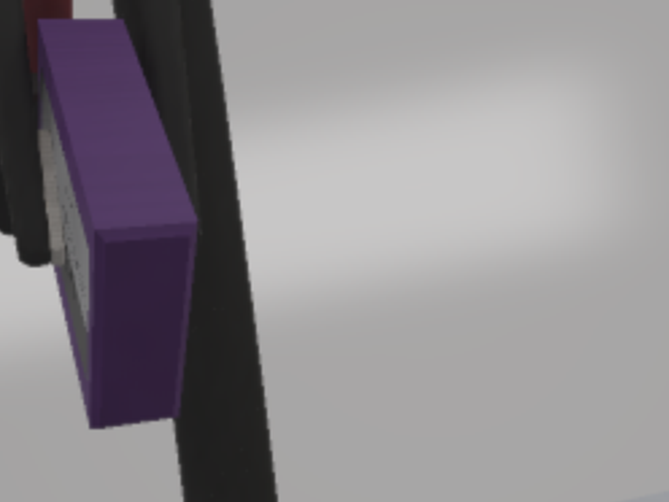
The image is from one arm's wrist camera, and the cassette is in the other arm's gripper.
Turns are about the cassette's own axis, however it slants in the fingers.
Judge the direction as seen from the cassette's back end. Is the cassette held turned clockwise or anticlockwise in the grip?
anticlockwise
